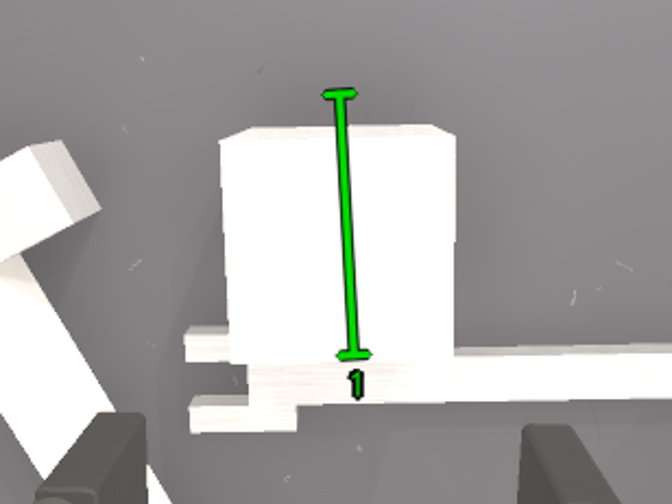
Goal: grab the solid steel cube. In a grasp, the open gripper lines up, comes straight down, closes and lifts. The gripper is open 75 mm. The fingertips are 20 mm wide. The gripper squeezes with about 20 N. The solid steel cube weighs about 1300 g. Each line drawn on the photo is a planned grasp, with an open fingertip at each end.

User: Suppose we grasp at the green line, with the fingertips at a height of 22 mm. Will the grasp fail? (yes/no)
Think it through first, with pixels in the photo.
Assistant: Open fingertips: (339, 94) and (354, 355)
Way in: clear.
The fingers overlap it by 33 mm from their tips.
Width at the pads: 55 mm
Once gripped, the pads press on it head-on.
Weight: about 1300 g
Center of mass: (341, 231), 2 mm horizontally from the middle of where it's gripped
The pads can hold that.
Answer: no
